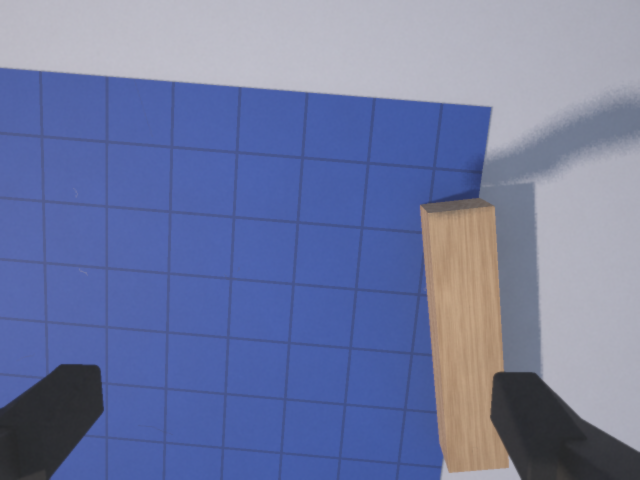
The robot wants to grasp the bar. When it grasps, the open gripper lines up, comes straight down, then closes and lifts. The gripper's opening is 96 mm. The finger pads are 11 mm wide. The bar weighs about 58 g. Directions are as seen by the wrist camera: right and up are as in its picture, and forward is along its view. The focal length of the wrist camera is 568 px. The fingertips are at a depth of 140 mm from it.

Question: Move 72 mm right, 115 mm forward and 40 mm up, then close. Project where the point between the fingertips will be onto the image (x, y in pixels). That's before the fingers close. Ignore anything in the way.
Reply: (465, 235)

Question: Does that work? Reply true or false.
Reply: true
